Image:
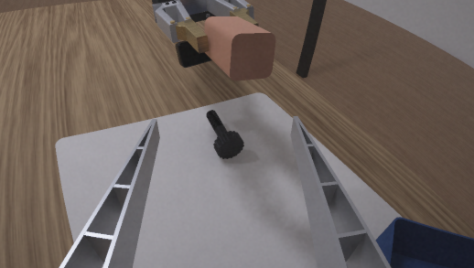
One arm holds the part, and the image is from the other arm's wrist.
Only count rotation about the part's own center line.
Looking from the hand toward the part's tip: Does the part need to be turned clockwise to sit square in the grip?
Yes

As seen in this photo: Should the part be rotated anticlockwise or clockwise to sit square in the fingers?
Anticlockwise

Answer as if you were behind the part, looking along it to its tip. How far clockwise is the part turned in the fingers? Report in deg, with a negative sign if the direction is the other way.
-11
